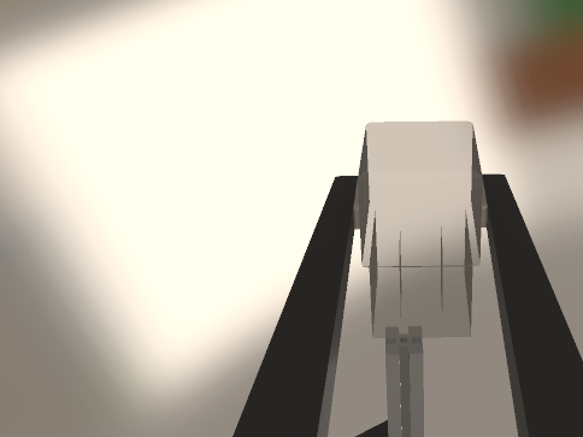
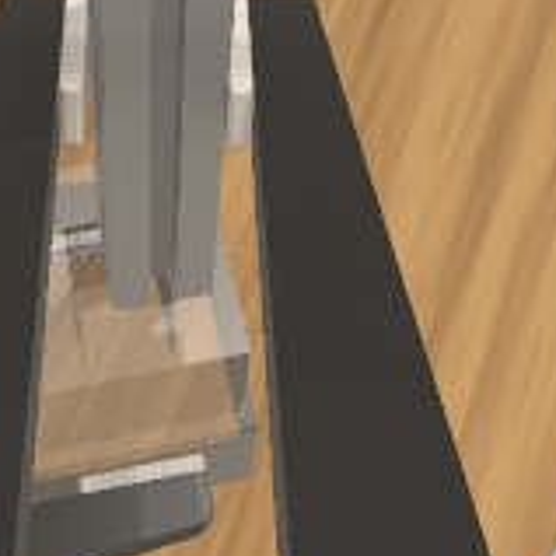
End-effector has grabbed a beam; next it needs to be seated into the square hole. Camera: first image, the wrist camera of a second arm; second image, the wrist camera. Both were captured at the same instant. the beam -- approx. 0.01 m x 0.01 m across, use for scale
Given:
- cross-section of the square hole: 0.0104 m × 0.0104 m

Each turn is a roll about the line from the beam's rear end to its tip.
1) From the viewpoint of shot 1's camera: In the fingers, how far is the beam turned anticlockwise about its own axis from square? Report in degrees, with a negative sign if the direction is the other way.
-10
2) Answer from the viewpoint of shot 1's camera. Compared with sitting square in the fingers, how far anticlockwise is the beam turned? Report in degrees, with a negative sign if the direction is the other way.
-10
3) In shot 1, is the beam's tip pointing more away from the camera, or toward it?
Toward
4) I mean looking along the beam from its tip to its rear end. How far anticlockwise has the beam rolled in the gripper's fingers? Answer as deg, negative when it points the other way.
-10
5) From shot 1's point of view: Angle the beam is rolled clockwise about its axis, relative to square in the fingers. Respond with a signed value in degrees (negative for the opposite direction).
10
